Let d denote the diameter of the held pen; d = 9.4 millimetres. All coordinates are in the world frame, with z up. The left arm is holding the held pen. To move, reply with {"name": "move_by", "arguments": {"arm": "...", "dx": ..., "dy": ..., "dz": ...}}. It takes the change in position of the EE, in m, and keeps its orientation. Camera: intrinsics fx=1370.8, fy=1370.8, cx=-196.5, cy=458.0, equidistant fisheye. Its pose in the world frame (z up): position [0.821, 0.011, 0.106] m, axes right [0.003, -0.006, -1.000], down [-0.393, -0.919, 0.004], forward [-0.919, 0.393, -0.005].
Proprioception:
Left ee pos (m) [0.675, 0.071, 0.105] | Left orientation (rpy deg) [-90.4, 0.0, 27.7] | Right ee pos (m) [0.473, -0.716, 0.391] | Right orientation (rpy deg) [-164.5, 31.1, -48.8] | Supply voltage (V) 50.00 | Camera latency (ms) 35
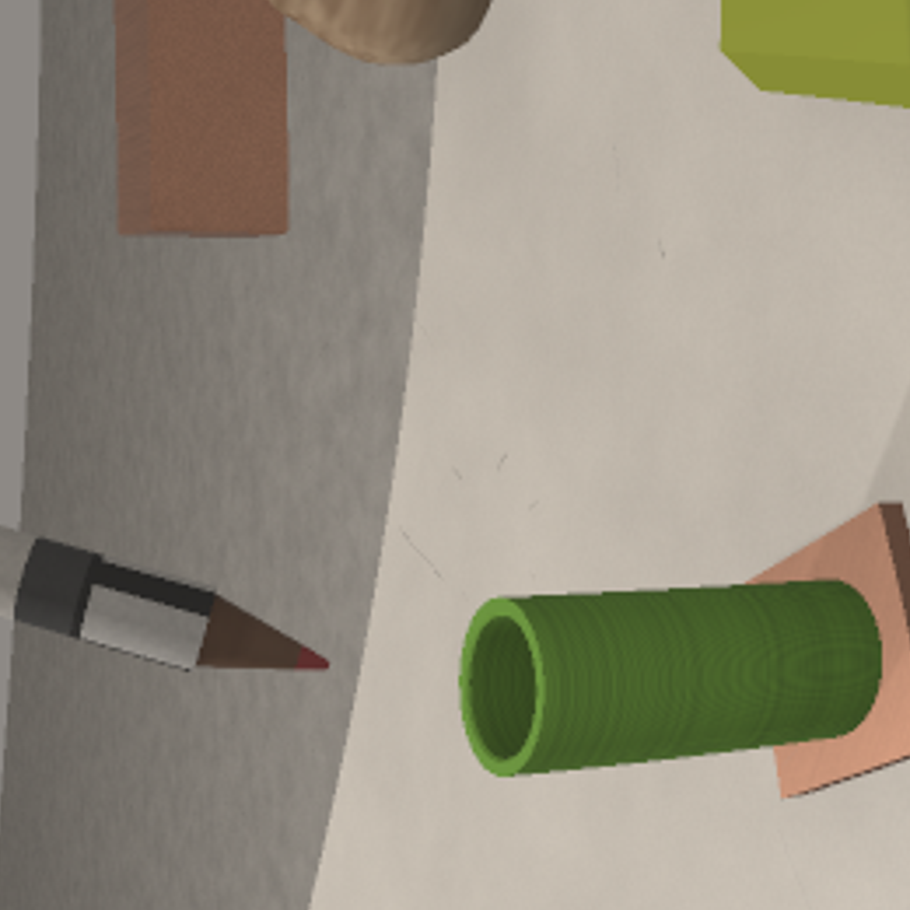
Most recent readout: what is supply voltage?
50.00 V
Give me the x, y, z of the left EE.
[0.675, 0.071, 0.105]
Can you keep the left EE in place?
{"name": "move_by", "arguments": {"arm": "left", "dx": 0.000, "dy": 0.000, "dz": 0.000}}
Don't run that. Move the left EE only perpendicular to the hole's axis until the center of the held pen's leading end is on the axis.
{"name": "move_by", "arguments": {"arm": "left", "dx": -0.004, "dy": -0.003, "dz": 0.000}}
